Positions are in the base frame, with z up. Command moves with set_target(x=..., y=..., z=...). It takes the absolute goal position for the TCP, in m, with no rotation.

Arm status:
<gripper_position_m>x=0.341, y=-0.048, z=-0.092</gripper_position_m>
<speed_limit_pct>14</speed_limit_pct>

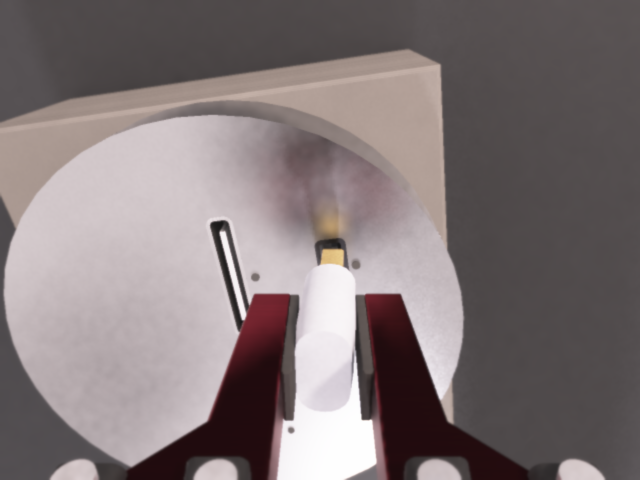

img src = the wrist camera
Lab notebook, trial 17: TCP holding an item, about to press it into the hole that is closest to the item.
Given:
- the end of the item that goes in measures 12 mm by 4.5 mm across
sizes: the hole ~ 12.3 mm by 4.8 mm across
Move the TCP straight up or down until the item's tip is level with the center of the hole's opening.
set_target(x=0.341, y=-0.048, z=-0.096)

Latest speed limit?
14%
